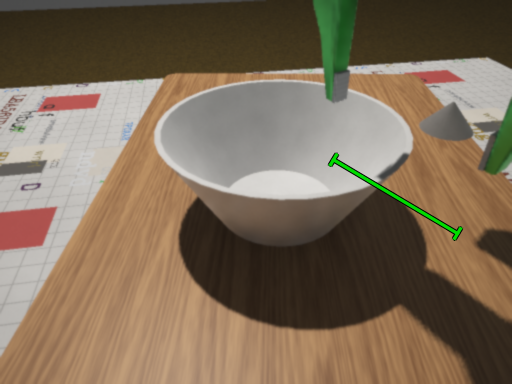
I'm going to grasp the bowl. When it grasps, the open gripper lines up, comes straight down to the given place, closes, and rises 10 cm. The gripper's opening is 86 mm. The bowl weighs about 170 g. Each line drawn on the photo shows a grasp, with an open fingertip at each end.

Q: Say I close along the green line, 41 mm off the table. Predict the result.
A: It swings in the fingers, since they grip too far from its center of mass.

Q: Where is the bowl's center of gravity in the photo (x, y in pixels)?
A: [280, 172]
